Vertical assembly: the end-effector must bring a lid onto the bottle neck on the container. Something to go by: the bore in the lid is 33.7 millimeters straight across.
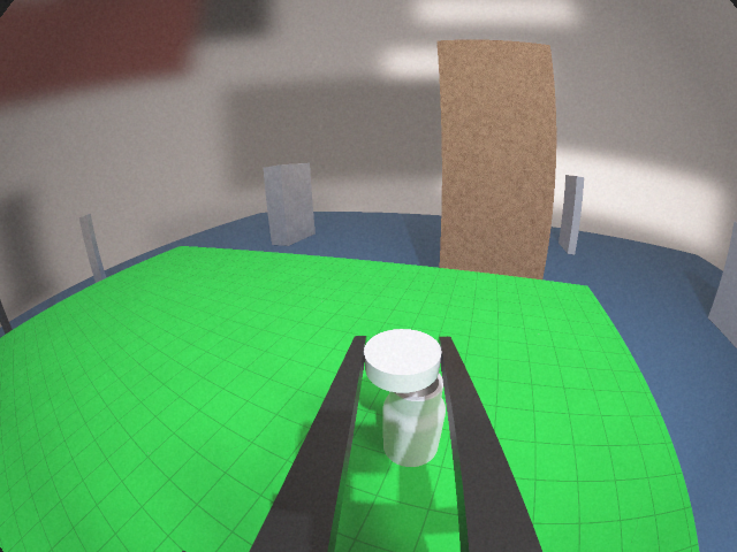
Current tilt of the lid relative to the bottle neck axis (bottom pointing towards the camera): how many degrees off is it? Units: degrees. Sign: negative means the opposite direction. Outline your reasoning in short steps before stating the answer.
Bottom at (402, 367)
10 mm back along its center line: (402, 352)
If it were straight, that would be at (402, 352)
The difference has a component of 0.1 px further from the camera
At about 1.21 px/mm, that's 0.1 / 1.21 = 0.1 mm
Its rear end leans asin(0.1 / 10) = 1° that way, so its bottom points nearer to the camera
Answer: 1

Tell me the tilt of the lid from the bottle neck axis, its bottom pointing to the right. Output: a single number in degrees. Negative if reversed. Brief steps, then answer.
Bottom at (402, 367)
10 mm back along its center line: (402, 352)
If it were straight, that would be at (402, 352)
The difference has a component of 0.0 px to the left
At about 2.0 px/mm, that's 0.0 / 2.0 = 0.0 mm
Its rear end leans asin(0.0 / 10) = 0° that way
Answer: 0

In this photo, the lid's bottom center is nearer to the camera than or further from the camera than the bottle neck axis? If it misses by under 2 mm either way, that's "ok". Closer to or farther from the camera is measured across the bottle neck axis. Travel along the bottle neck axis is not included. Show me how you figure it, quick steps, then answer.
Bottom at (402, 367), bottle neck at (416, 381)
Gap along the axis ≈ 20.8 mm
Pushed straight on, it lands at (401, 394)
Its miss has a component of 14.3 px nearer to the camera
Scale that way ≈ 1.19 px/mm
Offset = 14.3 / 1.19 = 12.0 mm
Answer: nearer
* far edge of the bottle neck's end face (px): (417, 364)
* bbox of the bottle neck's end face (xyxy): [390, 364, 442, 399]
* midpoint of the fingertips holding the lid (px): (402, 341)
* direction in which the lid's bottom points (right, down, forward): [0.04, 0.92, 0.39]
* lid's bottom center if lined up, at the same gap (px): (418, 353)
